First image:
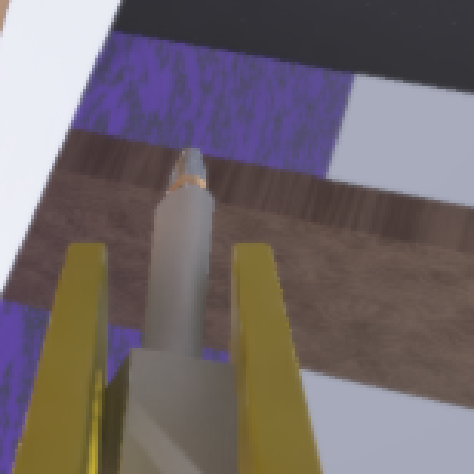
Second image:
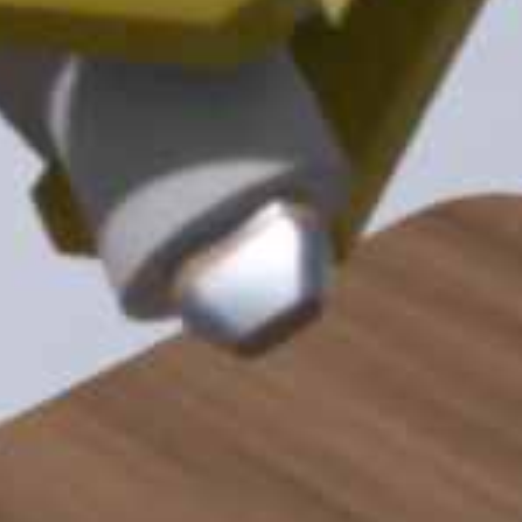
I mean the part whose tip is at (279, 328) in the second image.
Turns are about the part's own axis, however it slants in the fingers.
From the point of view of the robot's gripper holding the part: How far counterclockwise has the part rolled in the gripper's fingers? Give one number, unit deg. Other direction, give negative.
-14.5

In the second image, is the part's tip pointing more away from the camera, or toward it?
Toward
